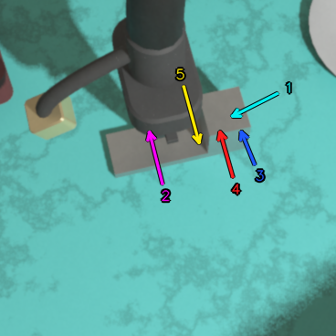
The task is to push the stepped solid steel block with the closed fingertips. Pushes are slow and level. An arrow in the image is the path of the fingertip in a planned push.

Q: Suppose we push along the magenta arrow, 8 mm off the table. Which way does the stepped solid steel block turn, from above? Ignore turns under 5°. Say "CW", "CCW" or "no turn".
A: CW
